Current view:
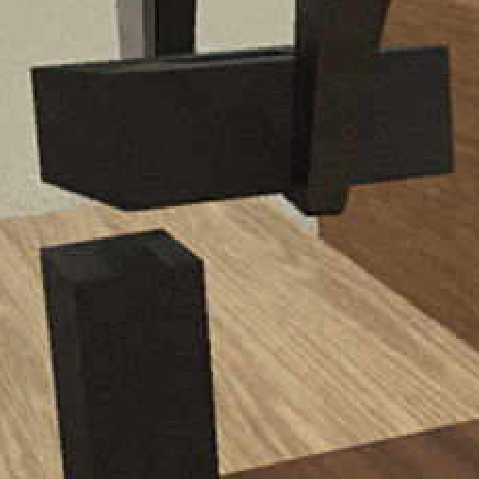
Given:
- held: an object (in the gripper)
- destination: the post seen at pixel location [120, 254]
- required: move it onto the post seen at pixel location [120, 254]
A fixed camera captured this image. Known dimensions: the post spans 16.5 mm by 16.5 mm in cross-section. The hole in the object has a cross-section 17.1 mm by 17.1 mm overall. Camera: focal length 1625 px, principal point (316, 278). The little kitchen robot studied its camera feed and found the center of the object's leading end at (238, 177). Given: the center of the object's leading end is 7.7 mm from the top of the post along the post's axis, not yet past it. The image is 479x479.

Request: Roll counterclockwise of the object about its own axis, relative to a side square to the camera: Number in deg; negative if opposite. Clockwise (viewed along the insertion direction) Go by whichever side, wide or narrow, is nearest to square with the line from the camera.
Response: 19
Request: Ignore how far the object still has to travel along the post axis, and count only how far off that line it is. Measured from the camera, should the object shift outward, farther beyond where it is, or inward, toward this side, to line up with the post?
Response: Inward
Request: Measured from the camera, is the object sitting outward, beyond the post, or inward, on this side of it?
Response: Outward
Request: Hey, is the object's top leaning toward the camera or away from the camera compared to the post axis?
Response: Away
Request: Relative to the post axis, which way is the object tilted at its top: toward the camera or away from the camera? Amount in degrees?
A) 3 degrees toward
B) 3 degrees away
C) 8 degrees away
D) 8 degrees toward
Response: C
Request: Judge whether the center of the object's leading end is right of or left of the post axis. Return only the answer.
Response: Right
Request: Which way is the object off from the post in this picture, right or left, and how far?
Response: Right, 15.6 mm
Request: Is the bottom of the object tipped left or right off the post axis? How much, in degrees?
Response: 0 degrees
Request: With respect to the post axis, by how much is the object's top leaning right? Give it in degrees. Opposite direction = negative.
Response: 0
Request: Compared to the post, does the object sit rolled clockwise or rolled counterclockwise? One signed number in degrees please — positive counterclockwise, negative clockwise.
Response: 0
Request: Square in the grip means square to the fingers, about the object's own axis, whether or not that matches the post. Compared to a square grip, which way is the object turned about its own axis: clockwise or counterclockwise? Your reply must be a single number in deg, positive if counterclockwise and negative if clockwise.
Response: 0
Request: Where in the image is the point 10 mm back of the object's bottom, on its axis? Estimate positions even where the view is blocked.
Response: (232, 98)
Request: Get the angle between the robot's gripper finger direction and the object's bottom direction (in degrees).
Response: 15 degrees
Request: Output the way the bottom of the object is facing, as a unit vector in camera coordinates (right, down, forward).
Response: [0.07, 0.98, 0.18]
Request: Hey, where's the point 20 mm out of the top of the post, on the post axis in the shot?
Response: (106, 96)
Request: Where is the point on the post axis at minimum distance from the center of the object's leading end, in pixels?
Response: (114, 194)
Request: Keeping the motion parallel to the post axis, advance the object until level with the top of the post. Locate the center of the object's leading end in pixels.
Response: (242, 235)
